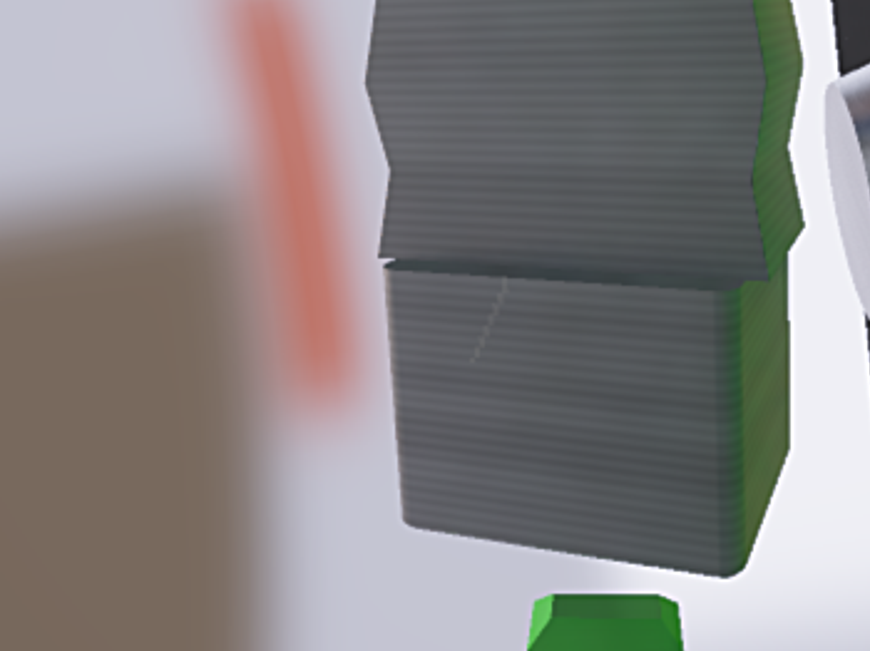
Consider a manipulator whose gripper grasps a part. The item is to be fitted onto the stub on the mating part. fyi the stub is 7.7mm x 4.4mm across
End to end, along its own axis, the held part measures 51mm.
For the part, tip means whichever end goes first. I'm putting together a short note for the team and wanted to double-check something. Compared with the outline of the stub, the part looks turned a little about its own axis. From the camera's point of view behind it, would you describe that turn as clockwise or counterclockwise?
Clockwise

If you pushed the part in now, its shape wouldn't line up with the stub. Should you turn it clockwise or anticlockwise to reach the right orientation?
Turn it anticlockwise.

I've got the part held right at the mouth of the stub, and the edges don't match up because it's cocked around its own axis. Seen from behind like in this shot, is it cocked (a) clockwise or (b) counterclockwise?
a

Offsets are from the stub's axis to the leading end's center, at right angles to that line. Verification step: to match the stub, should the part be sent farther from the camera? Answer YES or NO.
NO

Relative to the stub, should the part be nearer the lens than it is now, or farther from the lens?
Nearer

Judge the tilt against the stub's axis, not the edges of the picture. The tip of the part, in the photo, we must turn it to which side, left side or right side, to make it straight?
left

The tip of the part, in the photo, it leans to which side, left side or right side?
right

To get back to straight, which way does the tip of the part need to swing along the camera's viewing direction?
Toward the camera

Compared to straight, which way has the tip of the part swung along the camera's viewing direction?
Away from the camera

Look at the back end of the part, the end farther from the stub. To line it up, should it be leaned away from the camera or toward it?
Away
